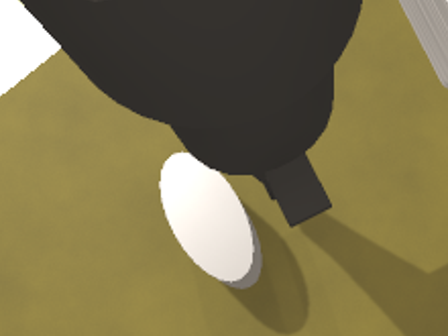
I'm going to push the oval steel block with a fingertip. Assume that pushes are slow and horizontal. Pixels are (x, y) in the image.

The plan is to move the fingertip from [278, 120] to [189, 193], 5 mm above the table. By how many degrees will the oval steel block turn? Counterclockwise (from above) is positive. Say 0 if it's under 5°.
33
